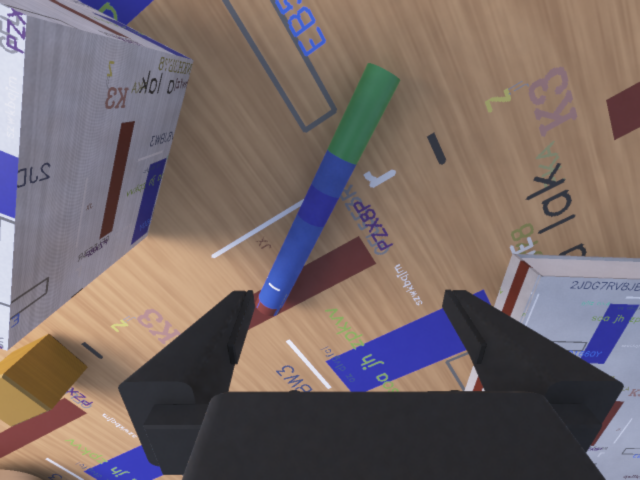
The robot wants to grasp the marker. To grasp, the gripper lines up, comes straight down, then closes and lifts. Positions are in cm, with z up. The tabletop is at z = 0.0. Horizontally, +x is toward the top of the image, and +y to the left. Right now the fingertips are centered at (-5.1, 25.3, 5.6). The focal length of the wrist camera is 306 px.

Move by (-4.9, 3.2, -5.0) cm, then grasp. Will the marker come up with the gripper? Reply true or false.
false
